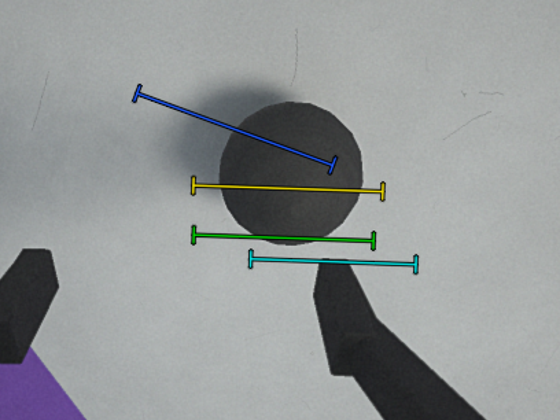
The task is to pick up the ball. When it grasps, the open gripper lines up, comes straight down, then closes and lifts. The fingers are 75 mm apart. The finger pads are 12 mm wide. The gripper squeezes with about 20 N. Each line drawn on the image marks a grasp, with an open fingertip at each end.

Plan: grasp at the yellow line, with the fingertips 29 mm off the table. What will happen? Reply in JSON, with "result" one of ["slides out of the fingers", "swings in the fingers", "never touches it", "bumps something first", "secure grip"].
{"result": "secure grip"}
